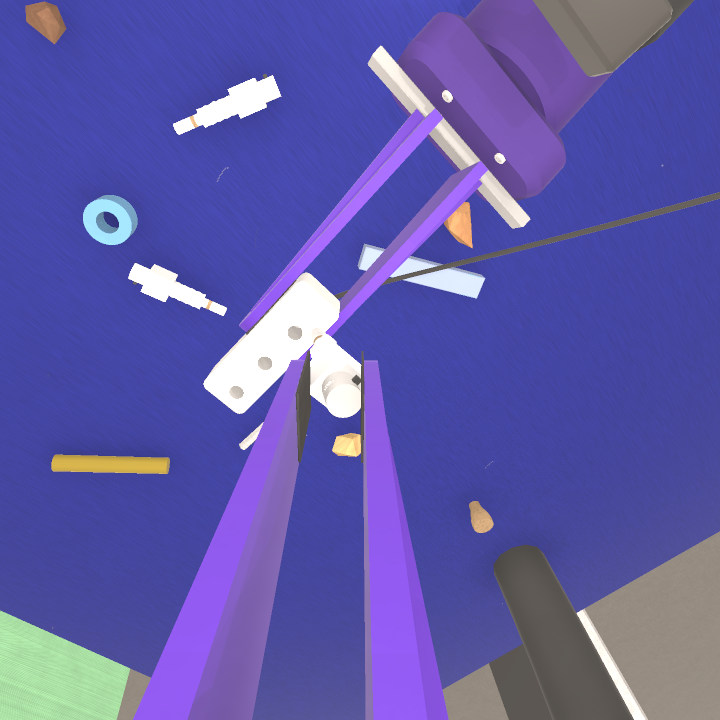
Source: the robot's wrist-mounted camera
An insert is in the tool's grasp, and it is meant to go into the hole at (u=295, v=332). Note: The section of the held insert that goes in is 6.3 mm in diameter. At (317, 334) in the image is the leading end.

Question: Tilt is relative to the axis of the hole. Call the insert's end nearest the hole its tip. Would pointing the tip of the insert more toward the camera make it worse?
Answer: No

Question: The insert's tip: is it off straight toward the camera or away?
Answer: Away, by 4°.

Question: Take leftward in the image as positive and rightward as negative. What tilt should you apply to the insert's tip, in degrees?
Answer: -11°

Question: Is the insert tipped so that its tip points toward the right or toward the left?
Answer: Its tip points toward the left.

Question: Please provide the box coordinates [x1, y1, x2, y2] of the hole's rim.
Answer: [287, 325, 302, 340]

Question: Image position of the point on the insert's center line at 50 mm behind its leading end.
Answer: (337, 382)

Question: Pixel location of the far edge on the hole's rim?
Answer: (292, 339)

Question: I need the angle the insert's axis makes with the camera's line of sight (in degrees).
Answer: 20°

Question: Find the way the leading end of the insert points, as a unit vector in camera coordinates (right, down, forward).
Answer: [-0.20, -0.37, 0.91]

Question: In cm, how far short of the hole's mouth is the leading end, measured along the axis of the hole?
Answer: 0.08 cm

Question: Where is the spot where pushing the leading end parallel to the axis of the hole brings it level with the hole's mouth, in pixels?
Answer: (318, 333)

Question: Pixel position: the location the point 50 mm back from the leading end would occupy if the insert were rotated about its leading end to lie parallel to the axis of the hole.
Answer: (306, 383)
